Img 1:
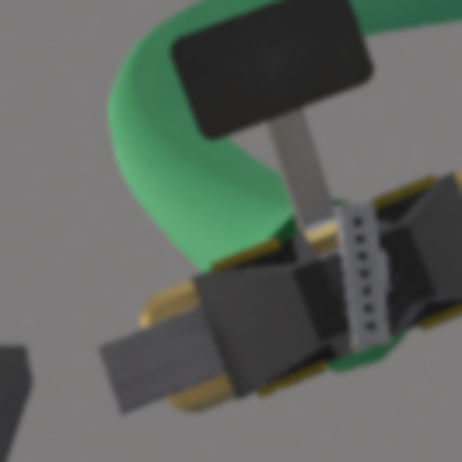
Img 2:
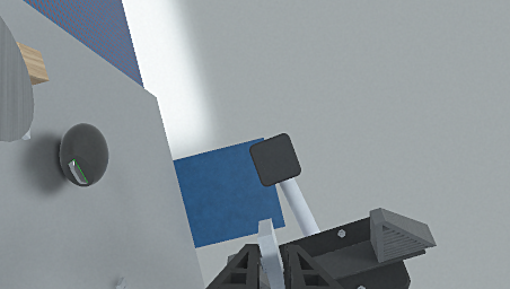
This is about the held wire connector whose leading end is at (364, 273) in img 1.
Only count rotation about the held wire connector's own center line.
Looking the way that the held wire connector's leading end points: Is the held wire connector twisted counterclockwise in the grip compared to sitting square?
Yes
